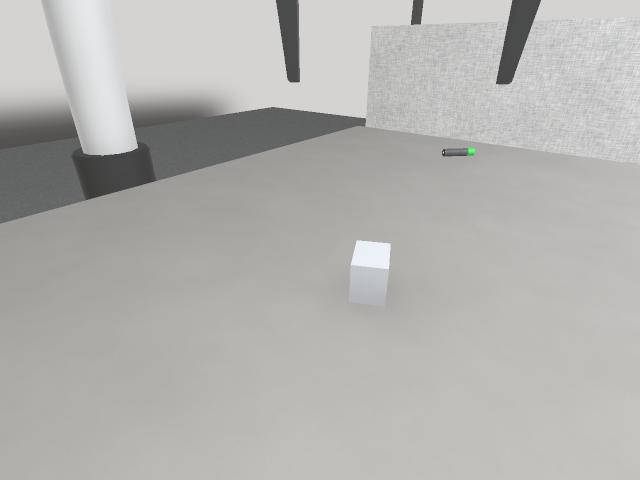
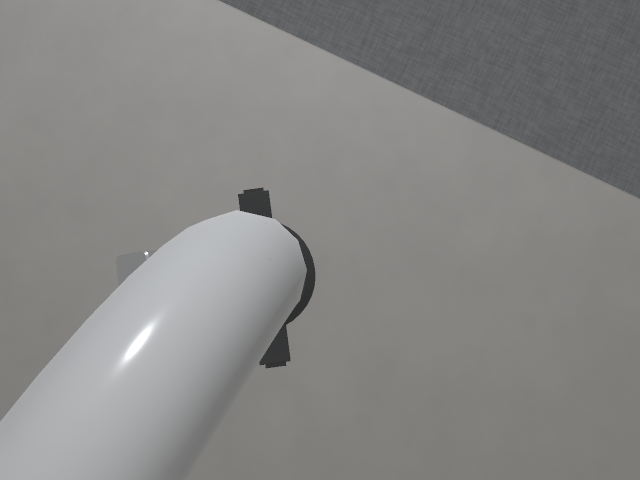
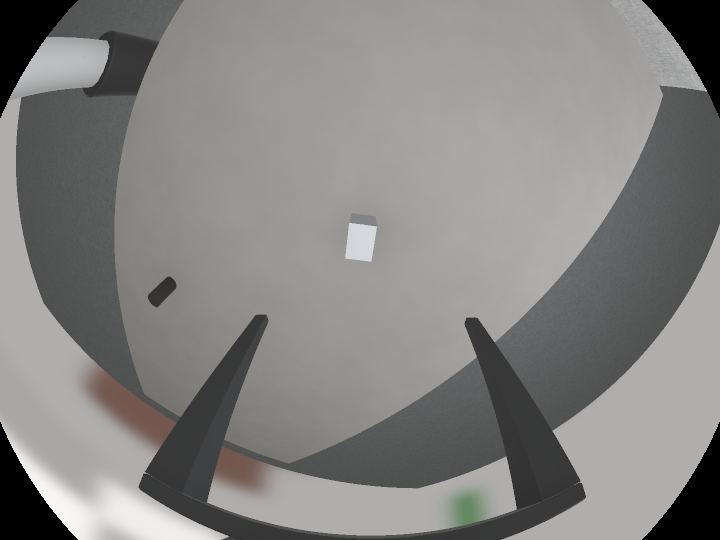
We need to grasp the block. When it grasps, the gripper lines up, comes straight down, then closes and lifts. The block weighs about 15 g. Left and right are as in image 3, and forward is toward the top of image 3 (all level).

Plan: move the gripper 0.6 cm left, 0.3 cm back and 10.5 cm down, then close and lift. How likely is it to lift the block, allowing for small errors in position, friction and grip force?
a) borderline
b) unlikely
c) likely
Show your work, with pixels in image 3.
Open fingertips: (304, 238) and (415, 239)
Their height above the table: 1.4 cm
Way in: clear.
The fingers overlap it by 1.2 cm from their tips.
Width at the pads: 2.1 cm
Once gripped, the pads press on it about 5° from head-on.
Weight: about 15 g
Center of mass: (361, 236), 0.1 cm horizontally from the middle of where it's gripped
The pads can hold that.
Answer: c
